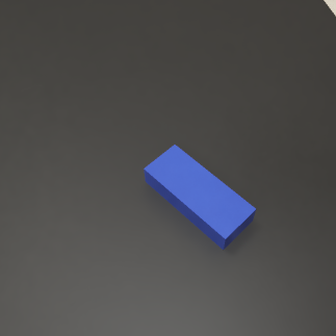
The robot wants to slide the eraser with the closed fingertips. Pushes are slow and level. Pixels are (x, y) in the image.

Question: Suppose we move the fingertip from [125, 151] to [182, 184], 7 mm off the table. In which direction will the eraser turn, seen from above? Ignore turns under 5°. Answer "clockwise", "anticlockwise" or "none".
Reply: none
